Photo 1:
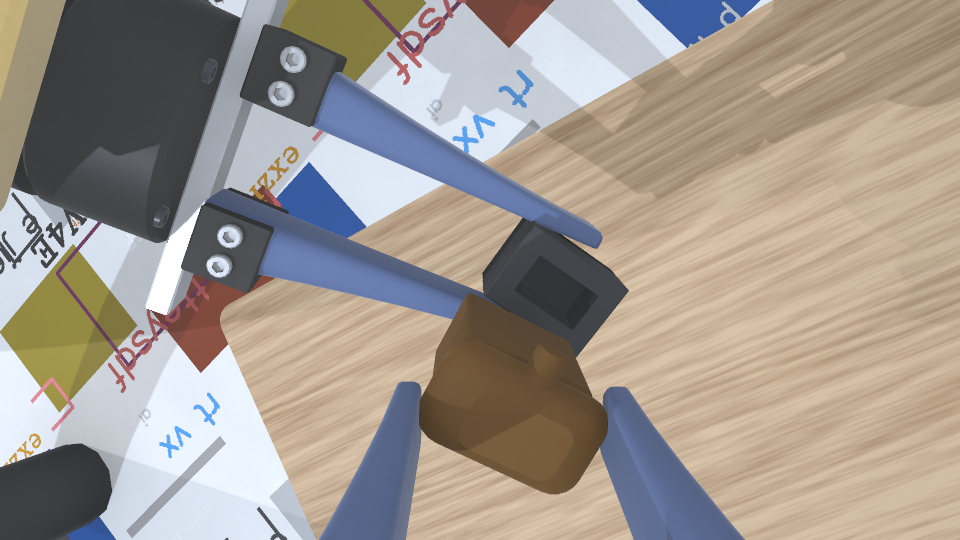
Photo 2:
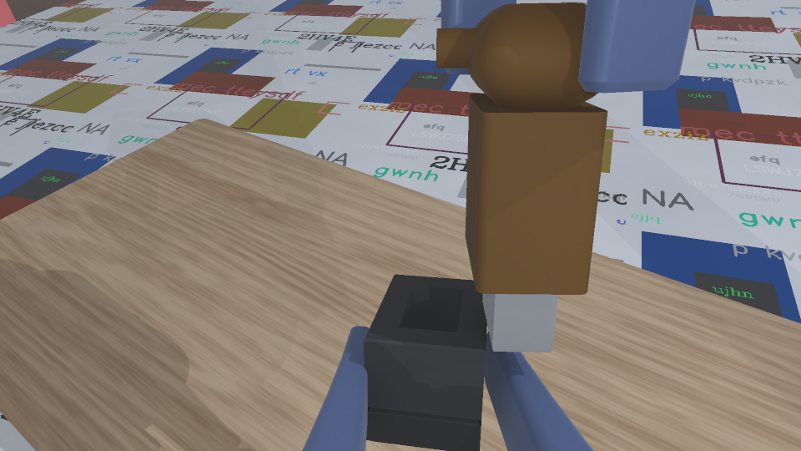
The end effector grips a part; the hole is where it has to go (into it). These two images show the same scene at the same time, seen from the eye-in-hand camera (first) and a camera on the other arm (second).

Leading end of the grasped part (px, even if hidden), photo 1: (500, 330)
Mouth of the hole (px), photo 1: (556, 293)
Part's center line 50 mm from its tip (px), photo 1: (513, 420)
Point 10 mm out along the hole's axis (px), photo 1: (561, 305)
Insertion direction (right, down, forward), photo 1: [-0.01, -0.24, 0.97]
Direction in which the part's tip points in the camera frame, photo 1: [-0.02, -0.24, 0.97]
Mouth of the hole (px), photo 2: (433, 306)
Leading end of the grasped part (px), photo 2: (514, 327)
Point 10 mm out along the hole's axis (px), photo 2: (434, 261)
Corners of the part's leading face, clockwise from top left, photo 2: (483, 306), (532, 306), (550, 352), (493, 351)
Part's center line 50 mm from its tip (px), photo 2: (532, 49)
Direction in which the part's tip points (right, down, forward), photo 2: [0.01, 0.94, 0.33]
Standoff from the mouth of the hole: 0.2 mm
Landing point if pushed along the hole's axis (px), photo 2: (514, 328)
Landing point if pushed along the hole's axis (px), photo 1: (500, 330)
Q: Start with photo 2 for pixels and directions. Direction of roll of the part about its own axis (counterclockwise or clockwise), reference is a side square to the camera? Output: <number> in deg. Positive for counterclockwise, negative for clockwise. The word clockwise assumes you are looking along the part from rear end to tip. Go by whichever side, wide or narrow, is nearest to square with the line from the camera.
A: +10
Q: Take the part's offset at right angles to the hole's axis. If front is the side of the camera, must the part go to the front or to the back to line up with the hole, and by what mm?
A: To the back, 6.4 mm.
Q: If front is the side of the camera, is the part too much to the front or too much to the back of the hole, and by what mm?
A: Too much to the front, 6.4 mm.
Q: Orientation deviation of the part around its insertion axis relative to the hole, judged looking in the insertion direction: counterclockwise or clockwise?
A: counterclockwise
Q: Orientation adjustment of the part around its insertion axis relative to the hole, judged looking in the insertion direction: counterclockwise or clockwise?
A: clockwise
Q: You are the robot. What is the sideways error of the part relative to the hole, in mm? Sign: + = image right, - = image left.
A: +16.0 mm
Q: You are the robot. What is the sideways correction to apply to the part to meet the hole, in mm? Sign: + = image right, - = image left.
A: -16.0 mm
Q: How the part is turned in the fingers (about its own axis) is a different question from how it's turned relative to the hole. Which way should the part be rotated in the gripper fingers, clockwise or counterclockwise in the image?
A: Counterclockwise
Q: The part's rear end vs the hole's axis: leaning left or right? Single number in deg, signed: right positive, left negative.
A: -1
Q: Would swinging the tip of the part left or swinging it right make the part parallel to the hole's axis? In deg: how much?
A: Left, 1°
